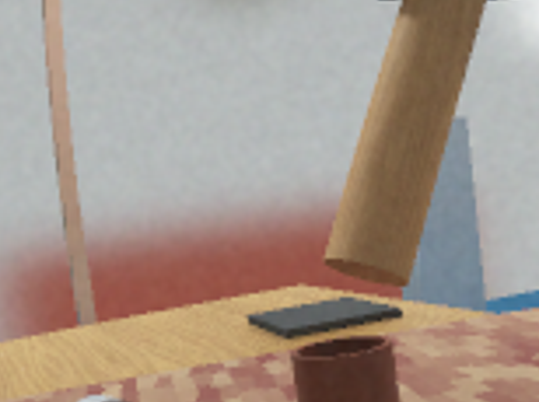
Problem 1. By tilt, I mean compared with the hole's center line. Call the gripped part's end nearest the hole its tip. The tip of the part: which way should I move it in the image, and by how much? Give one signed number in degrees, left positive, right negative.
-22°
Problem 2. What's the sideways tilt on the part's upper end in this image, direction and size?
Right, 22°
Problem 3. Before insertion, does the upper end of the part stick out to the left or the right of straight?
right
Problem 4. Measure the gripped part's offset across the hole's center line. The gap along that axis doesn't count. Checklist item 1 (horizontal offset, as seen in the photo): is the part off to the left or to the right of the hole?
Right
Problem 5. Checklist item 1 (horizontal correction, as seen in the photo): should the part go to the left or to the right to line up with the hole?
Left
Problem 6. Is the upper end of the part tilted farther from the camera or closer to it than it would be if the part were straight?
farther
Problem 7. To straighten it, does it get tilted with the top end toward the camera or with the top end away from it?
Top toward
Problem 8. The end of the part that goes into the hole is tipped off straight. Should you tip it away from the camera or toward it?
away
